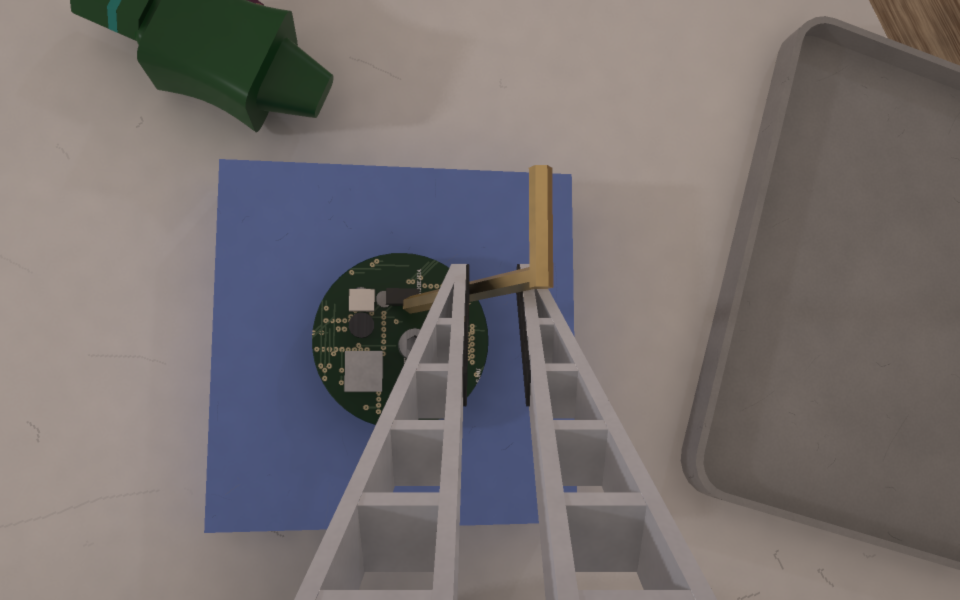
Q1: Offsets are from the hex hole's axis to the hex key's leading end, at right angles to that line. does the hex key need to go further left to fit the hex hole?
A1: no
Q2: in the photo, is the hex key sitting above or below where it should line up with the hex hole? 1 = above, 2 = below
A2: 1
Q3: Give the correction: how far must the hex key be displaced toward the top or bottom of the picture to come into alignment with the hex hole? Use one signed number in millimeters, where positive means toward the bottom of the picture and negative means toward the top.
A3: +9.9 mm
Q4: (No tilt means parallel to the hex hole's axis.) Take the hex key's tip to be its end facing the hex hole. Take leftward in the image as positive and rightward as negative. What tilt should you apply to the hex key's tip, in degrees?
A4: -21°
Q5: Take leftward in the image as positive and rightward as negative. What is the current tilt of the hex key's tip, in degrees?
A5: 21°
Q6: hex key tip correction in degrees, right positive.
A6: 21
